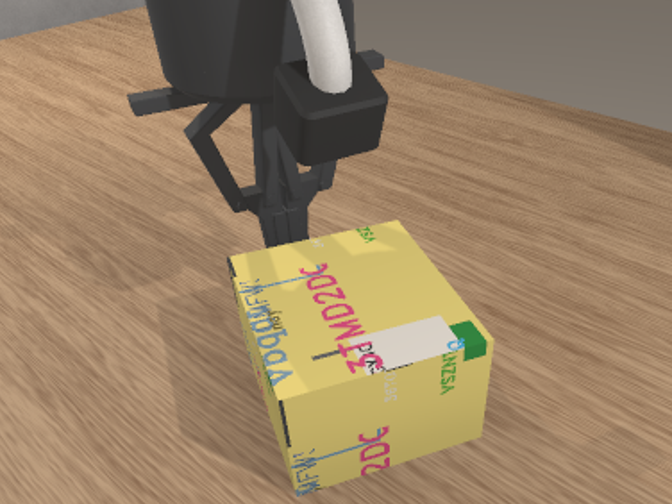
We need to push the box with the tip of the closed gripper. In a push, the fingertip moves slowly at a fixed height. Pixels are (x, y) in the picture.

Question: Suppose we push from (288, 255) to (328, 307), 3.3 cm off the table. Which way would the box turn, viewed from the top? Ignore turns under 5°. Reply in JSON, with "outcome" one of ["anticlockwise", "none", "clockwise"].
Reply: {"outcome": "none"}
